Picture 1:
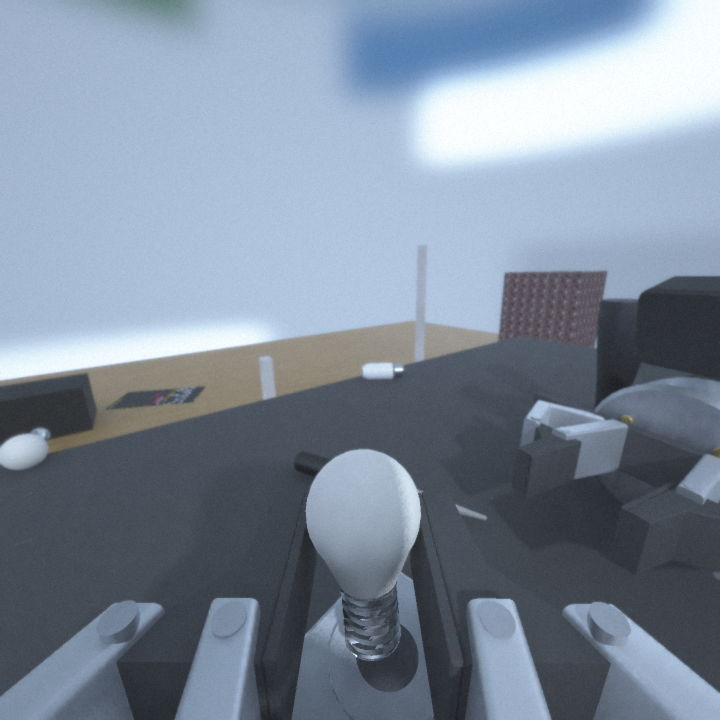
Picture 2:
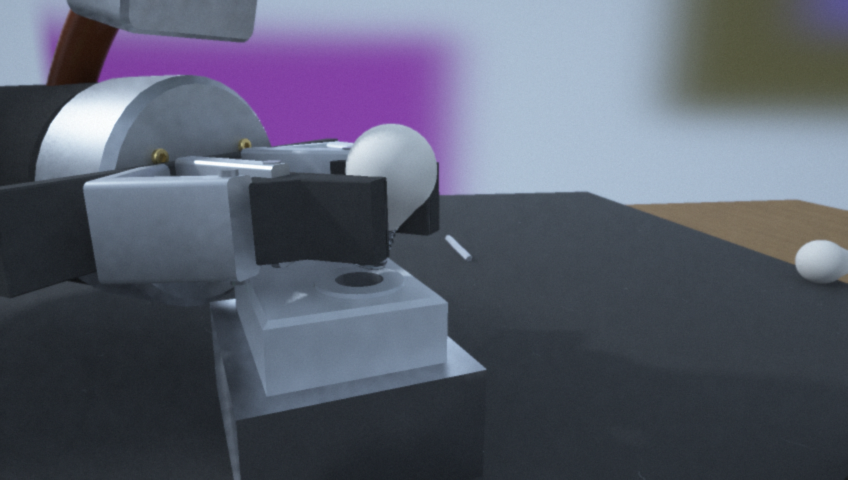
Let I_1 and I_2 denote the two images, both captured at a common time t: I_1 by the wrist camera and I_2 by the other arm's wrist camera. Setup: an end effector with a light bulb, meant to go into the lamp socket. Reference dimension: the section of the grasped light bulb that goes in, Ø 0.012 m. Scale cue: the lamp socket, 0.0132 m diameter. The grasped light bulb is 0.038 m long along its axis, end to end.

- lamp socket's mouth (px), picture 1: (387, 652)
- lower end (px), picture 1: (372, 636)
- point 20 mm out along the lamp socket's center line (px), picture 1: (387, 578)
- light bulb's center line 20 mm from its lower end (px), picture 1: (365, 539)
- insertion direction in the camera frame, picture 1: [0.02, 0.97, 0.26]
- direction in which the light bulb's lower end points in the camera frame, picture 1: [0.07, 1.00, -0.03]
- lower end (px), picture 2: (365, 261)
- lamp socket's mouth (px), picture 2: (359, 279)
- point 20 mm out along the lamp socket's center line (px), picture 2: (358, 206)
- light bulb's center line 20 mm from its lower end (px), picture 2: (384, 193)
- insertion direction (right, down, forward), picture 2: [-0.01, 0.97, 0.24]
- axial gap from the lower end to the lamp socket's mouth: 4.4 mm
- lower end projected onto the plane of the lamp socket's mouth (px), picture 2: (365, 276)
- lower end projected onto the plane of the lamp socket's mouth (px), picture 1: (372, 652)

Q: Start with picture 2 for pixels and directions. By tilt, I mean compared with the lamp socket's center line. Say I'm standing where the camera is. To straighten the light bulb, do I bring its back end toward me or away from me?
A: Away

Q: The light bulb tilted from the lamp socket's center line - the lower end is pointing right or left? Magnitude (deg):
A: left, 16°

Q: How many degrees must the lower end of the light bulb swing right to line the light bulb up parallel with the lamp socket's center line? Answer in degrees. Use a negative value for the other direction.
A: 16

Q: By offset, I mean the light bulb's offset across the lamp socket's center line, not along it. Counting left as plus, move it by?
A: 1.7 mm

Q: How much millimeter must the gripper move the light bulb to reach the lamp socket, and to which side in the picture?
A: 1.7 mm to the left

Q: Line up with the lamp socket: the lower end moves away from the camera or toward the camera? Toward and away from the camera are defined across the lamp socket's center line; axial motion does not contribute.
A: toward

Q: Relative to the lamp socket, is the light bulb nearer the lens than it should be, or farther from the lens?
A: Farther

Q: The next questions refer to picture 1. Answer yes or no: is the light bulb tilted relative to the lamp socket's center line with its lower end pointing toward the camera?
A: yes
